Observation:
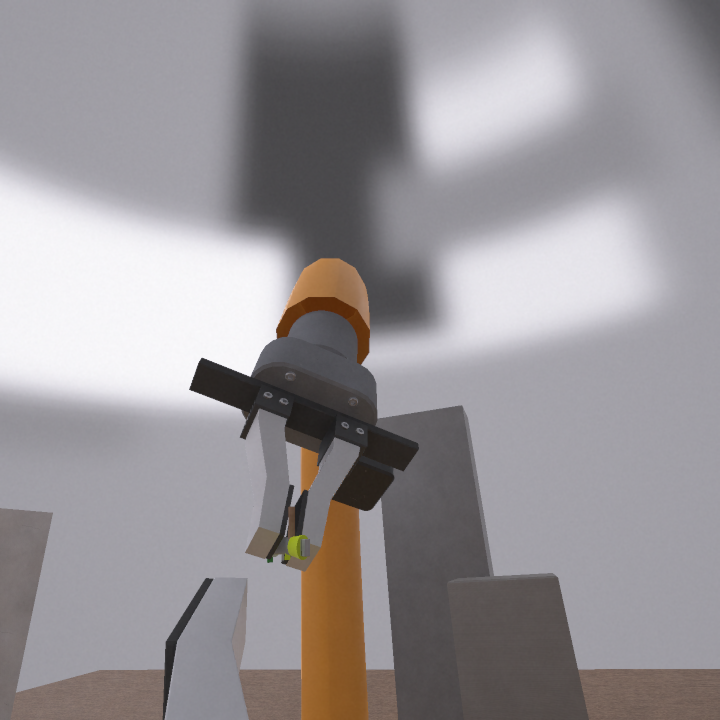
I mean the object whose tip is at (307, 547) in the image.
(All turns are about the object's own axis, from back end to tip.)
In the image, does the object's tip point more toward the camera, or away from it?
toward

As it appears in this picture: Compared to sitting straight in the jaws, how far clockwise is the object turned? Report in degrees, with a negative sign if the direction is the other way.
-18.8

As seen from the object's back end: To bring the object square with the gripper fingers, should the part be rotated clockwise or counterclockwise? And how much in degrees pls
18.8° counterclockwise
